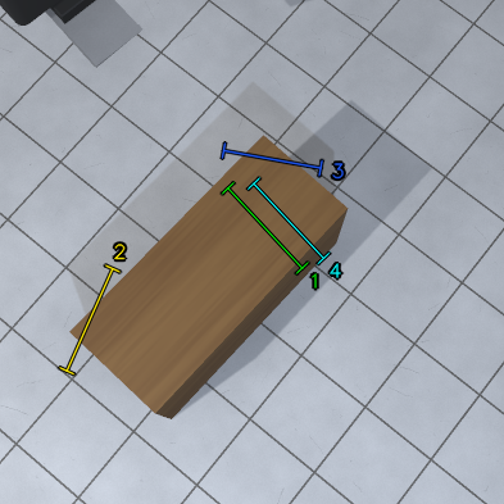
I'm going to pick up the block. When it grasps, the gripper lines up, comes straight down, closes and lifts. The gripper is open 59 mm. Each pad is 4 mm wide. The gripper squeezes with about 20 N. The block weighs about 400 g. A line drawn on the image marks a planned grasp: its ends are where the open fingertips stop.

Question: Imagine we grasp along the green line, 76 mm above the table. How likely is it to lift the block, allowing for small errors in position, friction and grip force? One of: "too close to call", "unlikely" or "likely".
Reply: unlikely
